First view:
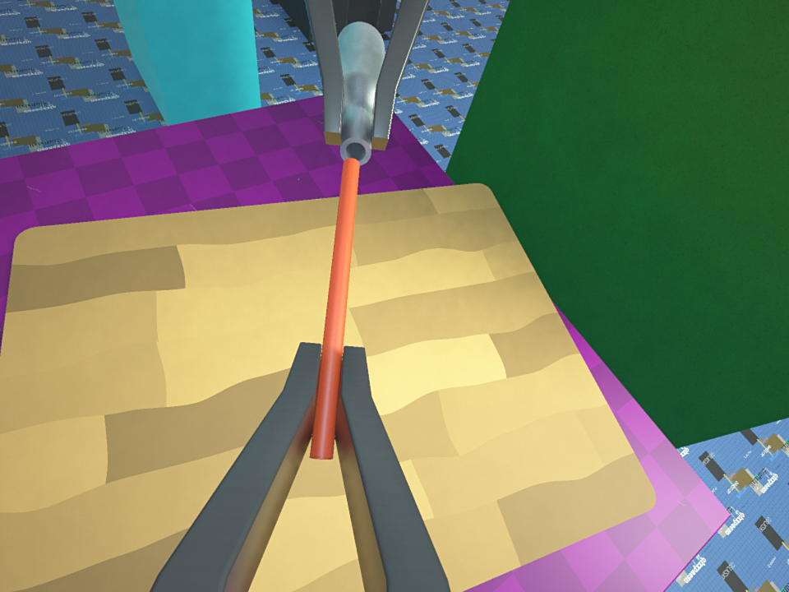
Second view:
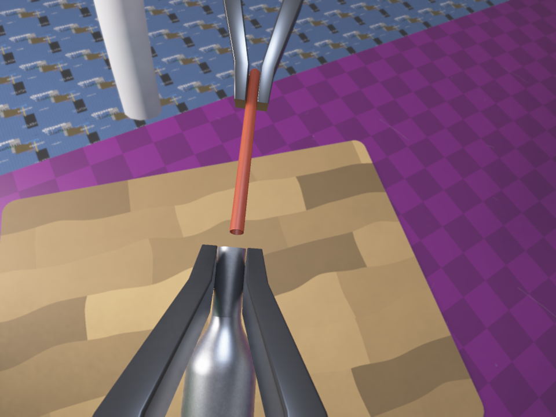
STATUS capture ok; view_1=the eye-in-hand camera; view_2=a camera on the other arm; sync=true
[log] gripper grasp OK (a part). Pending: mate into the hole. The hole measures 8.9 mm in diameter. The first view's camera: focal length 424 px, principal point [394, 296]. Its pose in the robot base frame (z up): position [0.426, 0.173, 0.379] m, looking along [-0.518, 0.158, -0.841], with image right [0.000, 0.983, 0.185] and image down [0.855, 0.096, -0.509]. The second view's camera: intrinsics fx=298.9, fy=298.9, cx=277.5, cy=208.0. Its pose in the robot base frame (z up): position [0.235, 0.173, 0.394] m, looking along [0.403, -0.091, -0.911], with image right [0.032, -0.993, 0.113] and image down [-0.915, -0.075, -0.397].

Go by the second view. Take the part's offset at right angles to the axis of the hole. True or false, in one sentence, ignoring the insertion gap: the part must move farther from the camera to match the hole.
False, it must not move farther from the camera.

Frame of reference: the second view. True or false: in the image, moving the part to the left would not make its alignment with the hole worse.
True

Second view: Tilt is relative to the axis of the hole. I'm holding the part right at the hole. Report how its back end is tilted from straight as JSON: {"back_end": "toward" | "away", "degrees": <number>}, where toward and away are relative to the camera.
{"back_end": "away", "degrees": 16}

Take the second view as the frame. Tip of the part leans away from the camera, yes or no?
No

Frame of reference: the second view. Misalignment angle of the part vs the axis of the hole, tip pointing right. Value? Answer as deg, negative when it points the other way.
-2

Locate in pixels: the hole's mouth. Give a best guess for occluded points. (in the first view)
[355, 152]

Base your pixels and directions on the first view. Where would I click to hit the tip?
[351, 164]

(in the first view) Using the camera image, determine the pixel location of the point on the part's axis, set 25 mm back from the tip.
[346, 210]

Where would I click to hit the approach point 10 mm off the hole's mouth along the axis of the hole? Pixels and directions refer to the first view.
[355, 163]

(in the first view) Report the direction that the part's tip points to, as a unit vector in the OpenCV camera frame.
[0.03, -0.89, 0.46]

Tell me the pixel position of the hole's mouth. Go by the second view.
[232, 248]

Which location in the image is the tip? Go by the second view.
[236, 232]

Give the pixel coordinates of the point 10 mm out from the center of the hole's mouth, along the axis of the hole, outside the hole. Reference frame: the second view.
[233, 227]

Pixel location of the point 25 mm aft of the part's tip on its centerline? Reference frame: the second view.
[241, 189]

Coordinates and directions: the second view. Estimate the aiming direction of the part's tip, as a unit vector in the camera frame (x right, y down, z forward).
[-0.04, 0.88, -0.47]

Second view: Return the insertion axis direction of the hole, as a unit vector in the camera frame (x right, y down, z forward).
[-0.06, 0.98, -0.21]

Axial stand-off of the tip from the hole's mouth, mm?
8.1 mm

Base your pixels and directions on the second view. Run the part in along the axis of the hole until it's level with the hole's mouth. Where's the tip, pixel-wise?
[235, 248]

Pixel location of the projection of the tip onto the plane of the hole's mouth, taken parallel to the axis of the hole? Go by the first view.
[351, 154]
